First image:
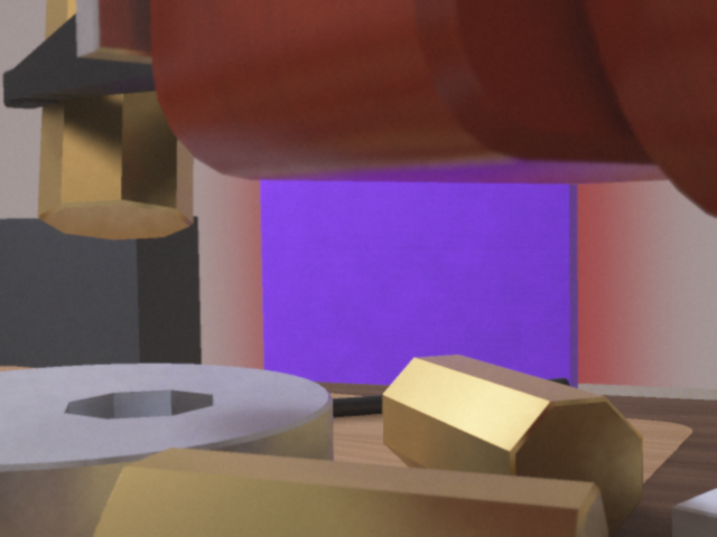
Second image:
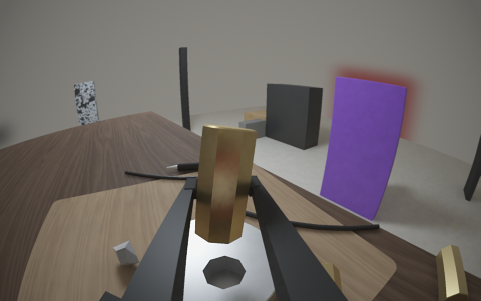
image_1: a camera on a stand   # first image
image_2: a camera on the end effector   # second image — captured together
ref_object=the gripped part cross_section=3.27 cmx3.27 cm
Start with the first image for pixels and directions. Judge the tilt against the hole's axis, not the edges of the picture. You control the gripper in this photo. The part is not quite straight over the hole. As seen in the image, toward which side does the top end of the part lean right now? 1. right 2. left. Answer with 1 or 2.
1

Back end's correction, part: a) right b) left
b

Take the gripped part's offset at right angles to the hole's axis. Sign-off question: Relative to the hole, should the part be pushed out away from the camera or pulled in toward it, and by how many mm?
In toward the camera, 5 mm

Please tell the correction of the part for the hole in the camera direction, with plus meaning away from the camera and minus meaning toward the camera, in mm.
-5 mm

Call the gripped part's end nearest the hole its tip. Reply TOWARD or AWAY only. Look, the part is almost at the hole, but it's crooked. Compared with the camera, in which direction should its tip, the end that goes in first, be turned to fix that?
AWAY

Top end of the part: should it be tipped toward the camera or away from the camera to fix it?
toward

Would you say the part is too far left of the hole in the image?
Yes
